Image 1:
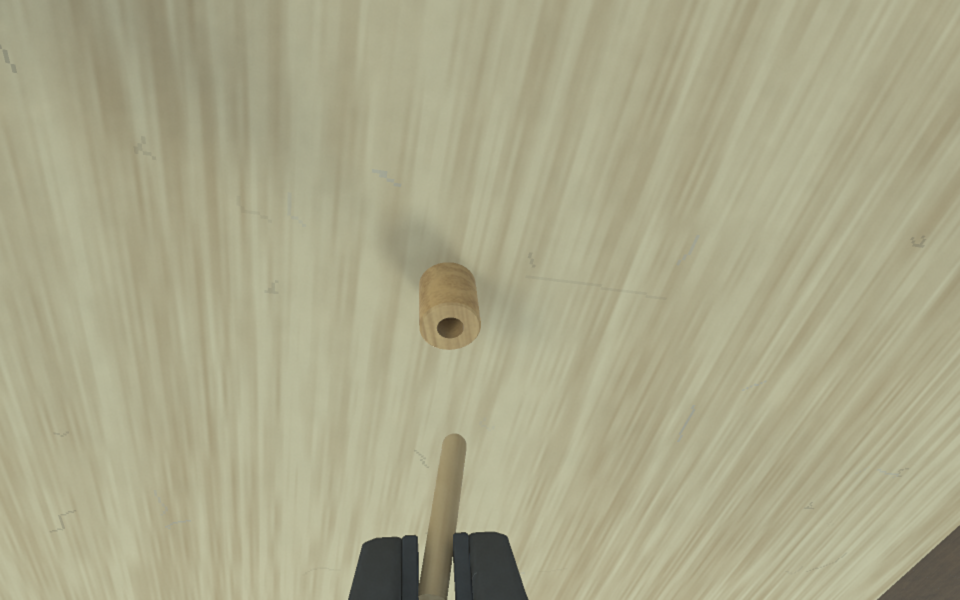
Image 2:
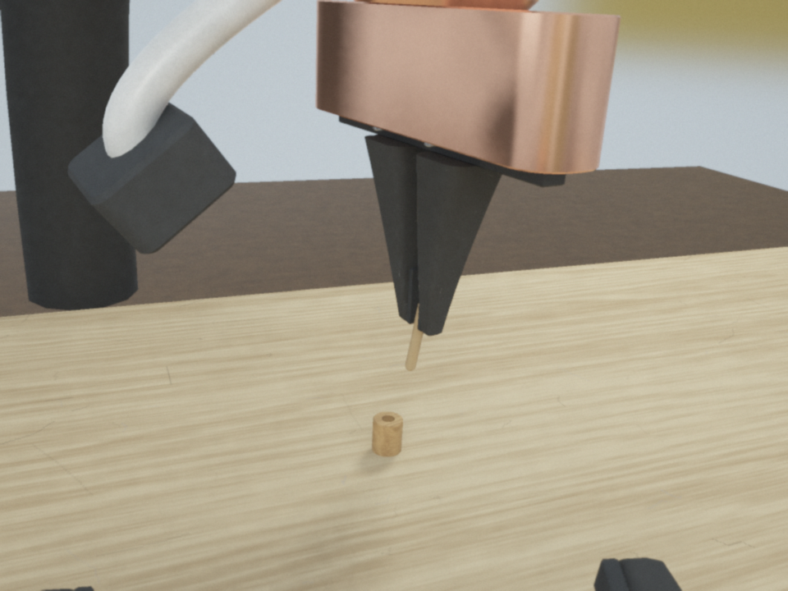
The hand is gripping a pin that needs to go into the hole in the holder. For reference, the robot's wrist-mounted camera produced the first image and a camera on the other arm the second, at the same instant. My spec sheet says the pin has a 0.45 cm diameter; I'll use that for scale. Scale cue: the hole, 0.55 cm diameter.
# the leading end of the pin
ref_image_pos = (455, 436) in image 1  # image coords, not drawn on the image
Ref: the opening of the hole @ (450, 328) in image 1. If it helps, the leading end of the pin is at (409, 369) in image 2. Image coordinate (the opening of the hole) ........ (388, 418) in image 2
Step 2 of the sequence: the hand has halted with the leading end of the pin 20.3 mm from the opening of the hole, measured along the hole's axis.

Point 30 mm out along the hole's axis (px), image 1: (458, 444)
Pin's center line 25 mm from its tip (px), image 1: (436, 564)
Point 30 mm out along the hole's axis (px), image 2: (391, 352)
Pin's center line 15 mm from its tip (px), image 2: (416, 339)
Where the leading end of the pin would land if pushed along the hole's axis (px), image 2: (406, 413)
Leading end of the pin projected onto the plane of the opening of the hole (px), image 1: (450, 361)
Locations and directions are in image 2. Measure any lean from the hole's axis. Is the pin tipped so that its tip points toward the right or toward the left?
Its tip points toward the left.
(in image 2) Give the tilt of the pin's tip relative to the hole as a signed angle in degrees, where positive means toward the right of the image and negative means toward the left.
-7.4°
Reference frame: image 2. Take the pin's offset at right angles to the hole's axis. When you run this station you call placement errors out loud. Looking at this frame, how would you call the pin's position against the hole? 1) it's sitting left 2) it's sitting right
2
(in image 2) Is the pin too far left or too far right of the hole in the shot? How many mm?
Right, 8 mm
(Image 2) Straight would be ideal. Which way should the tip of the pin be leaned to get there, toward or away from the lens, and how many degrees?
Toward the lens, 6.8°
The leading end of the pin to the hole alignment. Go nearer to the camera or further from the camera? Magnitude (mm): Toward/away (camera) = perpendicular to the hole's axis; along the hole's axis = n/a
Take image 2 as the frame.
Nearer, 5 mm
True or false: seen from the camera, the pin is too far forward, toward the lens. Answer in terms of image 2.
False
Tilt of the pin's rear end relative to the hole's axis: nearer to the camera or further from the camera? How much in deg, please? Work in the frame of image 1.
Further, 2.0 degrees
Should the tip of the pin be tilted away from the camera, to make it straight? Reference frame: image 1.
Yes
